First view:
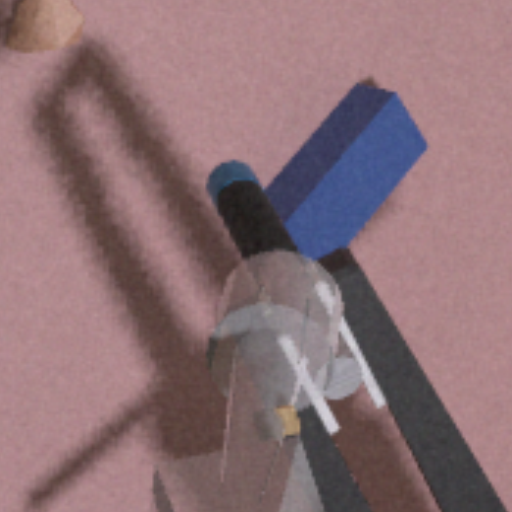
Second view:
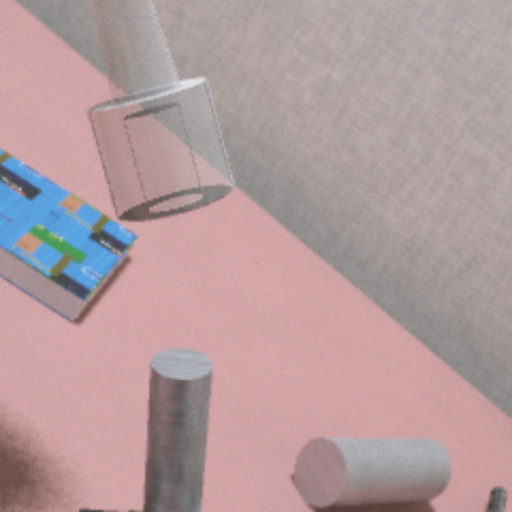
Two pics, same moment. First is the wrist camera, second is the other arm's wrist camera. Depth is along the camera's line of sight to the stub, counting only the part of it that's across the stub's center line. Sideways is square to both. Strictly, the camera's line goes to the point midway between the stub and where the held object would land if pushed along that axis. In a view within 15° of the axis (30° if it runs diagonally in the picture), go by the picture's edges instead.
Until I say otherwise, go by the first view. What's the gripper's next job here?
Swing the gripped attachment's tail end 18° right and 11° away from the camera, pivoting on its leading end. Move the gripped attachment 2.1 mm right and 24.9 mm away from the camera. Then push it straight on.
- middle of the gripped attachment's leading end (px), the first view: [282, 303]
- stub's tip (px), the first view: [339, 378]
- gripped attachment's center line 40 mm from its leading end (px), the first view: [247, 462]
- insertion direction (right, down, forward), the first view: [-0.21, -0.39, 0.90]
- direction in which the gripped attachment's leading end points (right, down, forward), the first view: [0.16, -0.38, 0.91]
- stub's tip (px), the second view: [181, 363]
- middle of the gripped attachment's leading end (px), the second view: [175, 203]
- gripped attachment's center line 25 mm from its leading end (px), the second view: [129, 30]
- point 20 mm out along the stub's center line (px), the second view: [191, 215]
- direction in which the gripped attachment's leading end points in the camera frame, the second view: [0.25, 0.95, 0.16]
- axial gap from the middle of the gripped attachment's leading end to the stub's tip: 11.3 mm
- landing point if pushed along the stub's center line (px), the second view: [171, 275]
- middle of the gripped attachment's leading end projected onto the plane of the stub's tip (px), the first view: [262, 266]
